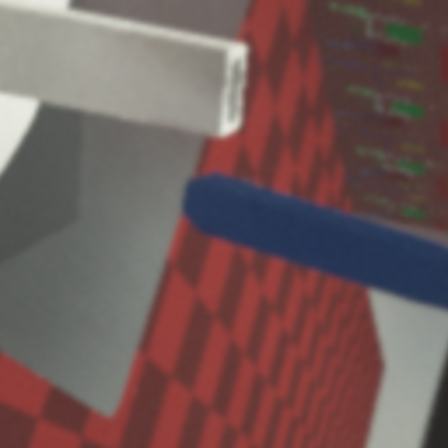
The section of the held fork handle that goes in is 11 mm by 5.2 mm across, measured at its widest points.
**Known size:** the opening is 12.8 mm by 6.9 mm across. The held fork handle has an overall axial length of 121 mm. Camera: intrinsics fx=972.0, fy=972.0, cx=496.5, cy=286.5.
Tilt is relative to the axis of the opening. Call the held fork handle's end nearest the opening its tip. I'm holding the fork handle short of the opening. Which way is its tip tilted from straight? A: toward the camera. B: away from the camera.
B
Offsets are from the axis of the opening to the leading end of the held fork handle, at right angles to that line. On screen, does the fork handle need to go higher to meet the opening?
Yes
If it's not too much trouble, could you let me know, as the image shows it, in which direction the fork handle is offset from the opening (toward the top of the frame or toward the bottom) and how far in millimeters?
Toward the bottom of the frame, 19.6 mm
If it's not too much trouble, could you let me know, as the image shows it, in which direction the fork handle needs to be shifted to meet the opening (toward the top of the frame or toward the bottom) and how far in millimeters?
Toward the top of the frame, 19.6 mm
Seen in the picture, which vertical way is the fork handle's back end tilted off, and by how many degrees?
Down, 6°
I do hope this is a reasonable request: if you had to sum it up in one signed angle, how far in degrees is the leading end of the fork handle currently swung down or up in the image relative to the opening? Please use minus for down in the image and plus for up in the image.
+6°
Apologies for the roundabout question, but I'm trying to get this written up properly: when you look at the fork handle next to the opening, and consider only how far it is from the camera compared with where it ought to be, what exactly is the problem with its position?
It's too close to the camera
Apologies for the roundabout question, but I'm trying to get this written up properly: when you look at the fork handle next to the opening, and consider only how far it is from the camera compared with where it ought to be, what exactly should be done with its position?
Move it farther from the camera
